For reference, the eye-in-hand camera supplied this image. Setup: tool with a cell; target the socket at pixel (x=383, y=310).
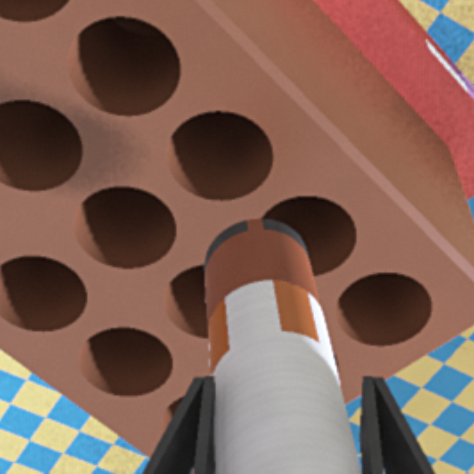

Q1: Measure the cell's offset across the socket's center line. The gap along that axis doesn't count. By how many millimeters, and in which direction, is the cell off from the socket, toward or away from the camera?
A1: 33.3 mm toward the camera

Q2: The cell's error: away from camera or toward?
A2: Toward the camera.

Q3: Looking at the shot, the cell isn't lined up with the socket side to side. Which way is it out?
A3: Left

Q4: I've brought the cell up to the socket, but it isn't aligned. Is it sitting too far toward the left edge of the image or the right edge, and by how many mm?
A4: The left edge, 26.9 mm

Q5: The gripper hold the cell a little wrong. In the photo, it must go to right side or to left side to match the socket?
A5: Right side

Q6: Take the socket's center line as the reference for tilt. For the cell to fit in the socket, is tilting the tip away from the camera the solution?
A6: No

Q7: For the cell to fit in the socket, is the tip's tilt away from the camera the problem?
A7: Yes

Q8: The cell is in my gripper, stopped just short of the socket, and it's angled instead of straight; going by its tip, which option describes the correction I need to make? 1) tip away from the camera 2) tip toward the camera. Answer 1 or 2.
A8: 2

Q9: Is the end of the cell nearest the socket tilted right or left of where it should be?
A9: left

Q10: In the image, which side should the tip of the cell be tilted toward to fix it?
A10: Right

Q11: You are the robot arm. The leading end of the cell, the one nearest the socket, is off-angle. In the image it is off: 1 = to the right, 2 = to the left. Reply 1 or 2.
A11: 2
